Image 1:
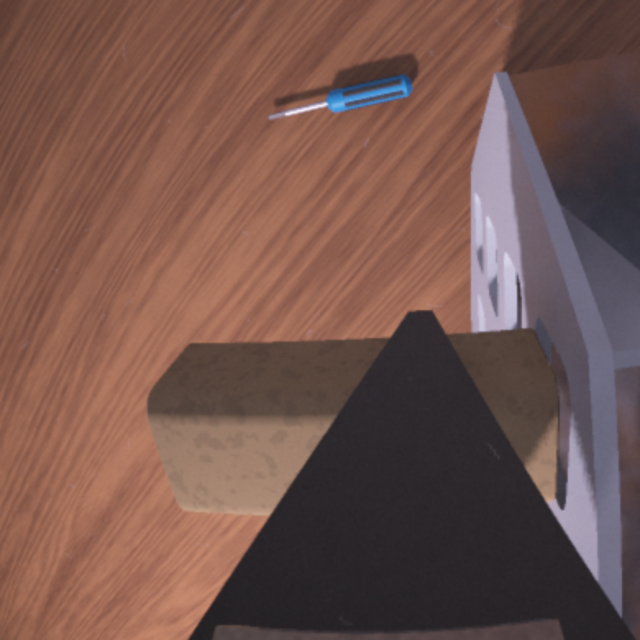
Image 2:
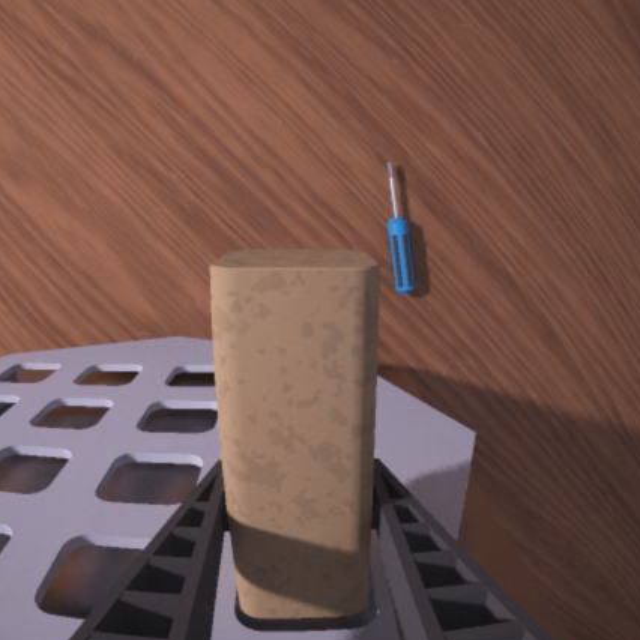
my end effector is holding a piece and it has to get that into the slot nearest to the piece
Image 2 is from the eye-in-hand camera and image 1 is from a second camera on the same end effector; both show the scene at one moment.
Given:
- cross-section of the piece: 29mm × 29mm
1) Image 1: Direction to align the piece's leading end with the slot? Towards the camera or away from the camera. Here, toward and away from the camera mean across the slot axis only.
Towards

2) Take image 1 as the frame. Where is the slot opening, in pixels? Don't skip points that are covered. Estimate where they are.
(549, 411)

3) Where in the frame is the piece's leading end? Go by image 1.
(543, 412)

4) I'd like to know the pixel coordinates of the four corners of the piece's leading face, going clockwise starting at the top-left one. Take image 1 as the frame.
(530, 322), (560, 386), (556, 508), (530, 430)

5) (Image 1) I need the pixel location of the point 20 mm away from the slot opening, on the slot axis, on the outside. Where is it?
(449, 420)

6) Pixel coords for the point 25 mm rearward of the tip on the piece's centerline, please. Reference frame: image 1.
(418, 422)

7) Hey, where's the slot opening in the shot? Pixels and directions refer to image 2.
(305, 582)

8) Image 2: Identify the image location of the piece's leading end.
(302, 576)

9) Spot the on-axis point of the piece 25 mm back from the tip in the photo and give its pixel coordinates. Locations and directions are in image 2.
(299, 491)

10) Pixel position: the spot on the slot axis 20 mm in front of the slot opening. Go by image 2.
(302, 516)

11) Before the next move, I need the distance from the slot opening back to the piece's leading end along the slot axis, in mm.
1.1

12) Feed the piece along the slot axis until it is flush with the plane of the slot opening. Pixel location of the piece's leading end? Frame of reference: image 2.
(302, 579)

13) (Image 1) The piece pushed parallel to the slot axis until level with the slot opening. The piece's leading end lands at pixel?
(548, 411)

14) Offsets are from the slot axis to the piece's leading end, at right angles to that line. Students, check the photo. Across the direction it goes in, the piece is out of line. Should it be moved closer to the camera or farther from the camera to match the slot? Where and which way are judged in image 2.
Closer

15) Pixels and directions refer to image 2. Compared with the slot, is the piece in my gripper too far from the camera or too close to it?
It's too far from the camera.

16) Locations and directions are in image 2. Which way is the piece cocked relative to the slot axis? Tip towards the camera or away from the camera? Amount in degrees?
0°
